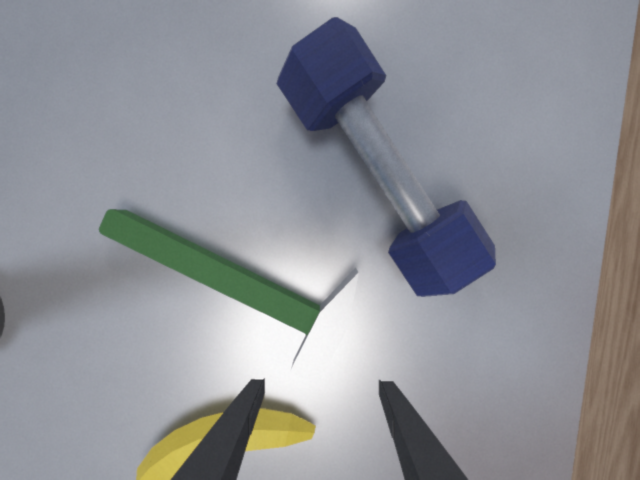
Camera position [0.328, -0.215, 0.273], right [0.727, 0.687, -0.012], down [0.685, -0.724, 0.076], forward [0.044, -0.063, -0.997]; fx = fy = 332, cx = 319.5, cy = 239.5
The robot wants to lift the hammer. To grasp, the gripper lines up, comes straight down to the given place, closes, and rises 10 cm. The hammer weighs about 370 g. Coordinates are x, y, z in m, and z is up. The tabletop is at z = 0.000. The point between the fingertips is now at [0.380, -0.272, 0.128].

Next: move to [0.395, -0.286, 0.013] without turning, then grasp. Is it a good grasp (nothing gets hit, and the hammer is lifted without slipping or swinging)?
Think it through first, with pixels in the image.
Open fingertips: [291, 335] and [355, 336]
Their height above the table: 0.013 m
Way in: clear.
The fingers overlap it by 0.011 m from their tips.
Width at the pads: 0.029 m
Once gripped, the pads press on it about 25° from head-on.
Weight: about 370 g
Center of mass: [312, 324], 0.011 m horizontally from the middle of where it's gripped
The pads can hold that.
Answer: Yes

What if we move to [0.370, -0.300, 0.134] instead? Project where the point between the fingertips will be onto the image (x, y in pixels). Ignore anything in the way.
[261, 422]

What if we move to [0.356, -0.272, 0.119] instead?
[284, 341]

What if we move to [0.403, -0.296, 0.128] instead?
[320, 454]

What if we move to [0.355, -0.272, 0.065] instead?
[293, 308]

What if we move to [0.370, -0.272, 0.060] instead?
[310, 321]

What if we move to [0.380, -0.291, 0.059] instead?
[302, 352]

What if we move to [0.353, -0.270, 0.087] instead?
[289, 315]

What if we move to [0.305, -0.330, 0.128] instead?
[112, 365]
